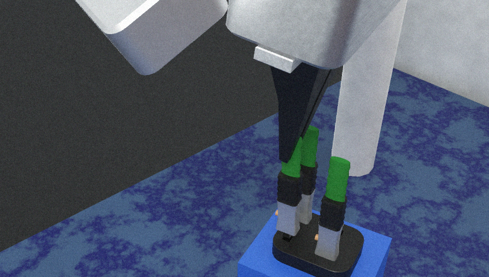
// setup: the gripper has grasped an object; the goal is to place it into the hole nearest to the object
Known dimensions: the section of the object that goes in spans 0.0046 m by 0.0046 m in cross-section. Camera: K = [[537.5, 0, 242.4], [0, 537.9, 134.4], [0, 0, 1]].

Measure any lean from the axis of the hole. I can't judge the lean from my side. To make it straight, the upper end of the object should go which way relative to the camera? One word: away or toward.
away
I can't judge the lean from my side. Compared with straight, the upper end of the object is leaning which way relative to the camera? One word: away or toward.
toward
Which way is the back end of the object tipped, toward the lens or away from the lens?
Toward the lens
